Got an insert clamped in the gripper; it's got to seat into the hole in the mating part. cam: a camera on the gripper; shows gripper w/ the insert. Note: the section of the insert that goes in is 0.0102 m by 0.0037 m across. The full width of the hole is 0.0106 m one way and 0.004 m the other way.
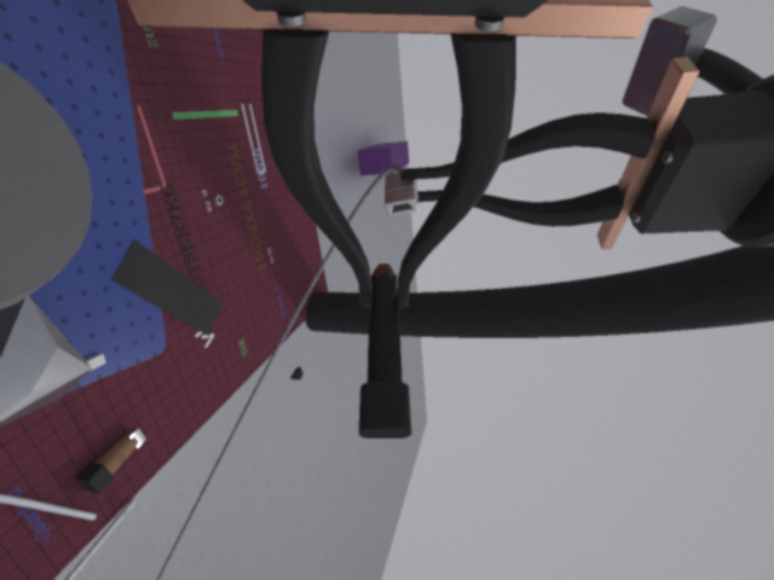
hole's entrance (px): (401, 207)
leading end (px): (383, 265)
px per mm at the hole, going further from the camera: 1.6
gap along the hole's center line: 30 mm
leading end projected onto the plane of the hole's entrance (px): (385, 220)
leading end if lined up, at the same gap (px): (401, 253)
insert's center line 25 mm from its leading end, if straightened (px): (382, 310)

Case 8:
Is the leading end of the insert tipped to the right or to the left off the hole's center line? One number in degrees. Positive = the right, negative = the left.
-2

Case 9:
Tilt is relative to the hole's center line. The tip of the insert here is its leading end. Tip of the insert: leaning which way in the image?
Left

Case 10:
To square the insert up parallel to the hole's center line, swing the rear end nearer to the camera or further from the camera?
further

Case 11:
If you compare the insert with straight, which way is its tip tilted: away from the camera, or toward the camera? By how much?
Away from the camera, 8 degrees

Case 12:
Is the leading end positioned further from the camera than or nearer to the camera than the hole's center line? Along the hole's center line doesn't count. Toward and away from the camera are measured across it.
further

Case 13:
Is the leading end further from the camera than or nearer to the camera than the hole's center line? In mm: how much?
8 mm further

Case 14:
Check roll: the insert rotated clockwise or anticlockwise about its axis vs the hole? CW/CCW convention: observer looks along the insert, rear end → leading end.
clockwise
